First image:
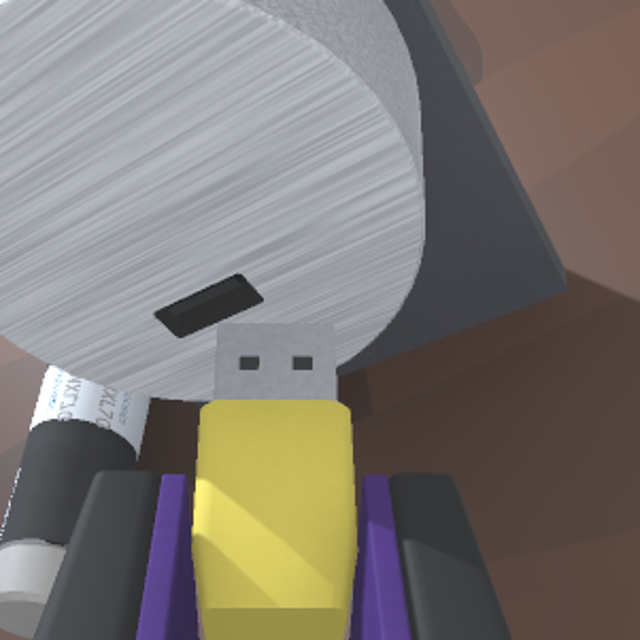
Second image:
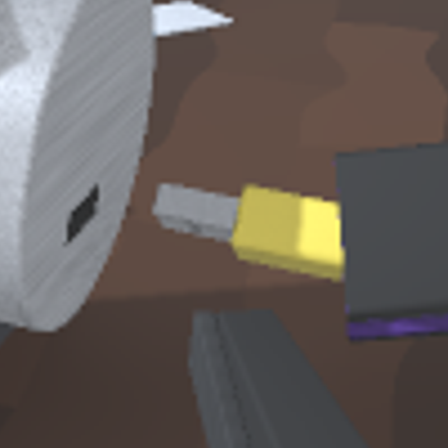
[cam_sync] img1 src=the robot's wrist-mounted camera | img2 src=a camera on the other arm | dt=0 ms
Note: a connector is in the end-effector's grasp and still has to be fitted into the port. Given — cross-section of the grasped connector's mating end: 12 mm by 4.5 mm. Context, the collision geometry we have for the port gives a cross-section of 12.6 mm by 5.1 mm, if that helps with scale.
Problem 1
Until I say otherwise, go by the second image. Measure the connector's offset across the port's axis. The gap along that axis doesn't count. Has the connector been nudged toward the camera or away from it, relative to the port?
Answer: Away from it

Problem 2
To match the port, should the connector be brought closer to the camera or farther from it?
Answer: Closer

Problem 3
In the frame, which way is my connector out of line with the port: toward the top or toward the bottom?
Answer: top

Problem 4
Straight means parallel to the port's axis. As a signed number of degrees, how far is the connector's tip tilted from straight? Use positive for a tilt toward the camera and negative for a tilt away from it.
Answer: +3°

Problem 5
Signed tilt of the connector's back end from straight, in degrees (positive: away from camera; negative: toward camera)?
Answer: +3°
